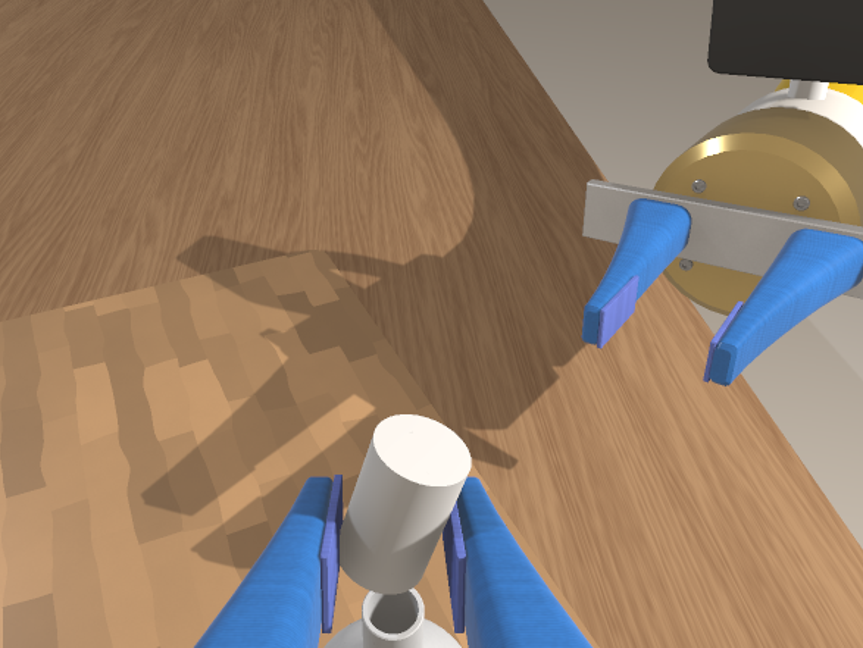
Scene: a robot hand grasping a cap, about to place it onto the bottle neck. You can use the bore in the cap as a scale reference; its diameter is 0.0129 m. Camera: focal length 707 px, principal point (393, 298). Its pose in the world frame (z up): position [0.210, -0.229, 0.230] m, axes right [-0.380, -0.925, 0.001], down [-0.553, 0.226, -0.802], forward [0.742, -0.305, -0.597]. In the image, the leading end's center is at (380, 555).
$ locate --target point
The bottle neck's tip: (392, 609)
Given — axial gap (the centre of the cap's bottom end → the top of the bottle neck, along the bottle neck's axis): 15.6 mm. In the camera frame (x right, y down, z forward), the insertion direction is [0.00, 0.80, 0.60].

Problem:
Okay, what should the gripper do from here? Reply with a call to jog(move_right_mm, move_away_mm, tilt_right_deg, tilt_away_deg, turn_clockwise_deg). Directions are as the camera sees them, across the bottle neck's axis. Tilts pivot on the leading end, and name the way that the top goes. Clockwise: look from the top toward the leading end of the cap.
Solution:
jog(2.2, -1.2, -16, -7, 0)
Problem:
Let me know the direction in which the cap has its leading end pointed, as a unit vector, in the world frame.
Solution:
[-0.01, 0.30, -0.95]
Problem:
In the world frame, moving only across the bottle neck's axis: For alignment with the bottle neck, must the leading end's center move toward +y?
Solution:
no
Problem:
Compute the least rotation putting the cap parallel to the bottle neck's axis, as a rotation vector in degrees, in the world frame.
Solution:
[-17, -1, 0]
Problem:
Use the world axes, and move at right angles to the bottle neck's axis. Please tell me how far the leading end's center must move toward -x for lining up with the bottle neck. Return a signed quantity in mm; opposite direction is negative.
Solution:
+1.9
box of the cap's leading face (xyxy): [335, 519, 424, 595]
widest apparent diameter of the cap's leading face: 93 px
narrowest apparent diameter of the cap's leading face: 71 px
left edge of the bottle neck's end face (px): (361, 609)
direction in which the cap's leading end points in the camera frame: [-0.27, 0.84, 0.47]
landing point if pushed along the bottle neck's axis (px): (381, 603)
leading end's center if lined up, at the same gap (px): (393, 561)
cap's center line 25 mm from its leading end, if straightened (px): (378, 461)
